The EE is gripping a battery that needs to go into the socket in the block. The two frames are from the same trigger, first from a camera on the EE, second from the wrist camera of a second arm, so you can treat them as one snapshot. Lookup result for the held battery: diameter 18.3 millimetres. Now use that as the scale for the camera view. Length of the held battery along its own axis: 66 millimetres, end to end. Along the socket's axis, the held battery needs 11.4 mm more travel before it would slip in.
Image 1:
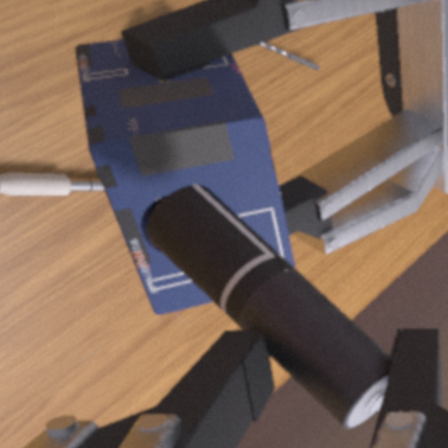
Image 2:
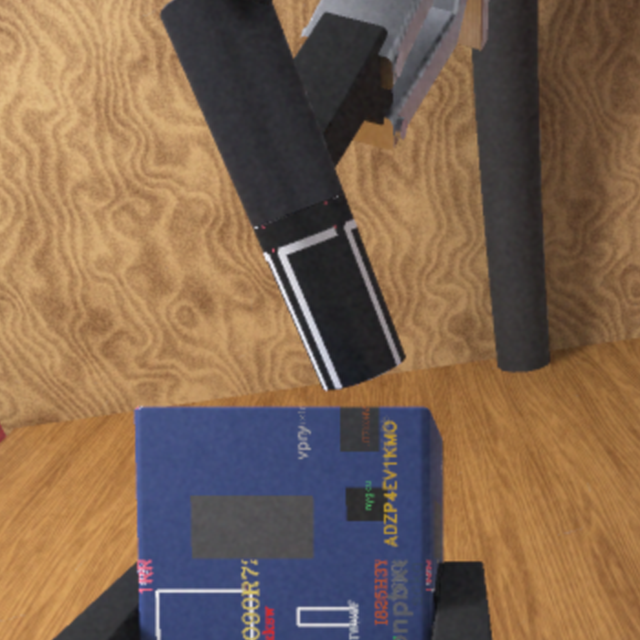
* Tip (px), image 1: (180, 215)
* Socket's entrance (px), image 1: (181, 225)
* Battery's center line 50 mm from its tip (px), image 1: (328, 354)
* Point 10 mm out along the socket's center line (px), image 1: (187, 247)
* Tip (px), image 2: (364, 373)
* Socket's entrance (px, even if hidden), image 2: (317, 430)
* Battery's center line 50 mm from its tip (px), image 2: (252, 98)
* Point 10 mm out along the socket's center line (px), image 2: (316, 381)
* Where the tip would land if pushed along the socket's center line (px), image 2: (365, 430)
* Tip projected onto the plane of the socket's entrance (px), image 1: (173, 190)
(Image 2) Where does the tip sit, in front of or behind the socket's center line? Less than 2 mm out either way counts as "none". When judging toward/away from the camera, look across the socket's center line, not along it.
In front
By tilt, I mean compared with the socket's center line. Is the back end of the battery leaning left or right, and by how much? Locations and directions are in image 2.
Left, 23°
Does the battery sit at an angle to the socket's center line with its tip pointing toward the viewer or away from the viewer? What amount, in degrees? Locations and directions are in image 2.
Away, 23°
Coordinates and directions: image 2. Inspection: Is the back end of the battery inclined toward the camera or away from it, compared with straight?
The back end is inclined 23° toward the camera.
